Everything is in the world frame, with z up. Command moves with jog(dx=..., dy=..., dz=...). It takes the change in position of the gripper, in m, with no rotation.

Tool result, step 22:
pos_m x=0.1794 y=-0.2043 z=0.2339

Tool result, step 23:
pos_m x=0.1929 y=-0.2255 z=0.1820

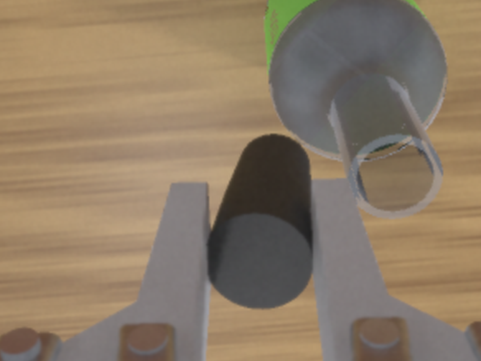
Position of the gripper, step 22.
x=0.1794 y=-0.2043 z=0.2339
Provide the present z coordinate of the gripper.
0.1820 m
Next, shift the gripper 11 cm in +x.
jog(dx=0.1100, dy=0.0000, dz=0.0000)
